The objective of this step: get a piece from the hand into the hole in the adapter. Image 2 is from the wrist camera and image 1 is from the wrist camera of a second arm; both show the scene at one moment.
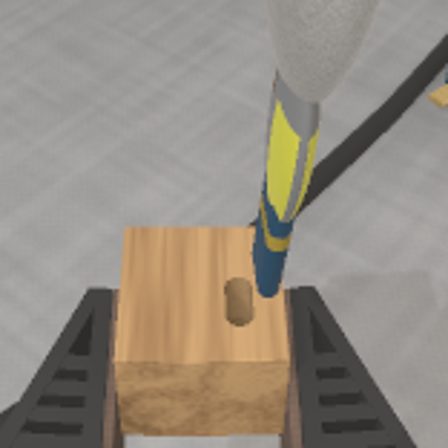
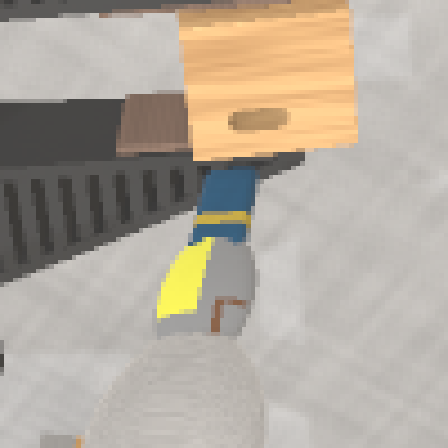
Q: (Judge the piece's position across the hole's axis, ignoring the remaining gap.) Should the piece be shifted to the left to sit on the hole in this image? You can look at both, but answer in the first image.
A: Yes
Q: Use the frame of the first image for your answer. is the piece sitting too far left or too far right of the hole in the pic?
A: too far right
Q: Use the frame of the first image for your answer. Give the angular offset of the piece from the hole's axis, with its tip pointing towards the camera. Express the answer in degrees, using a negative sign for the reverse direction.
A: -10
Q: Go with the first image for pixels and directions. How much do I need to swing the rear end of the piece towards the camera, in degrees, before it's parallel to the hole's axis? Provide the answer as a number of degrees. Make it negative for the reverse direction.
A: -10
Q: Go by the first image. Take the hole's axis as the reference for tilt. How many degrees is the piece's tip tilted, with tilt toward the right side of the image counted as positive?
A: -4°
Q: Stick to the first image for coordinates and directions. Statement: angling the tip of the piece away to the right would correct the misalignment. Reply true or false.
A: true
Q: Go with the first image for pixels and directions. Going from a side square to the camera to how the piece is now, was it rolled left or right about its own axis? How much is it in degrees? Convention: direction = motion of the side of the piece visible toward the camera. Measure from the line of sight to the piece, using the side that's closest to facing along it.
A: right, 17°
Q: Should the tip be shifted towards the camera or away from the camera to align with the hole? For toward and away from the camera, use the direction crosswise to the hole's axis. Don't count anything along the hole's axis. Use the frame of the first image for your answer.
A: away
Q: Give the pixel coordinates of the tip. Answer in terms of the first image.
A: (265, 272)
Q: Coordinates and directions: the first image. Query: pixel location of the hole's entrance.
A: (239, 301)
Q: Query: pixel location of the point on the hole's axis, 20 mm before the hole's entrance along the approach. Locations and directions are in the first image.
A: (242, 188)
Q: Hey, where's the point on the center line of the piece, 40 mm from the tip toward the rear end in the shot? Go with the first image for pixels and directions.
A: (308, 29)
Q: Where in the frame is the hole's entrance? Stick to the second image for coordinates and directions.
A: (259, 119)
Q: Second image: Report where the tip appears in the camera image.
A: (232, 176)
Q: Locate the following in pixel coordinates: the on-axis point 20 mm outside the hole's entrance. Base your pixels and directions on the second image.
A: (270, 191)
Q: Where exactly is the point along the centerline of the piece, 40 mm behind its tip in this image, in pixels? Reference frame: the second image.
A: (189, 369)
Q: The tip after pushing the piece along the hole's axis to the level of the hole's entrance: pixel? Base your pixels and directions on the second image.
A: (227, 139)
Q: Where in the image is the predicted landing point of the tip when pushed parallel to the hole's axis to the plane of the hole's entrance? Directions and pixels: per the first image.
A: (261, 328)
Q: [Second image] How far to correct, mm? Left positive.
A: -4.7 mm
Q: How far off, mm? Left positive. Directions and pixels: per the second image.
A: 4.7 mm
